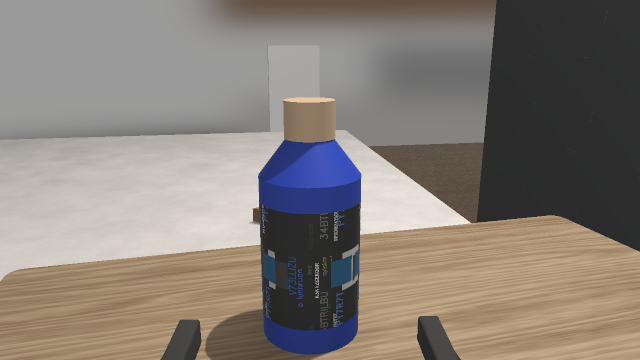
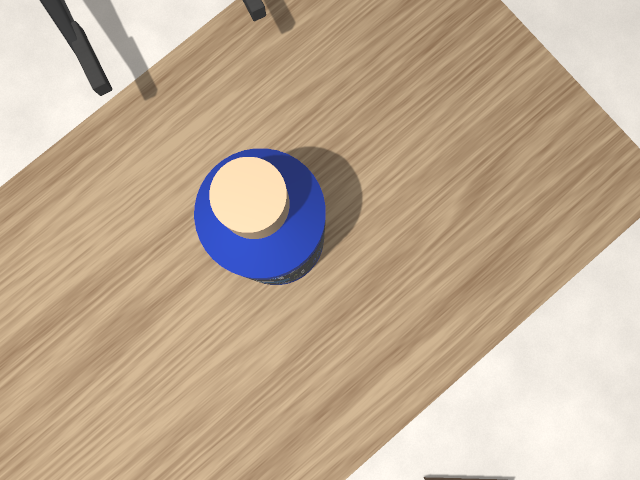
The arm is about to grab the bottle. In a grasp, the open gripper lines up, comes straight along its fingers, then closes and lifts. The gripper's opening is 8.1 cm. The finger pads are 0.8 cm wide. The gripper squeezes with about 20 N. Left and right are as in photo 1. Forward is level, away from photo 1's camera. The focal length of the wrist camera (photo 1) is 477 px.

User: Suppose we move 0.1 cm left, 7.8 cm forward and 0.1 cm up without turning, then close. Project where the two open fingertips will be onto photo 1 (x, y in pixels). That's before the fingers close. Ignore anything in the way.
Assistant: (233, 246) and (386, 244)

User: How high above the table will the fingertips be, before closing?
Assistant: 6.2 cm

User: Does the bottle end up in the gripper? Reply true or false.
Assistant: false

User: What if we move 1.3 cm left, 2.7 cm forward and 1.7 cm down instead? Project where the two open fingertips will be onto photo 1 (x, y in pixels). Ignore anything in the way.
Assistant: (188, 329) and (372, 326)

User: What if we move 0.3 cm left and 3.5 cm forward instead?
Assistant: (212, 286) and (394, 284)

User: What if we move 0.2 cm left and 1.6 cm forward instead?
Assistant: (205, 309) and (405, 306)

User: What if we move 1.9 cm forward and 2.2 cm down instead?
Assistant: (215, 351) and (405, 348)

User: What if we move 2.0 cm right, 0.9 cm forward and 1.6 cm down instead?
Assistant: (259, 353) and (460, 350)

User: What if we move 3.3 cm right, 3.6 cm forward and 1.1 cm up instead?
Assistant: (293, 263) and (476, 260)

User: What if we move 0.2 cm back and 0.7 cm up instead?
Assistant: (198, 318) and (419, 314)
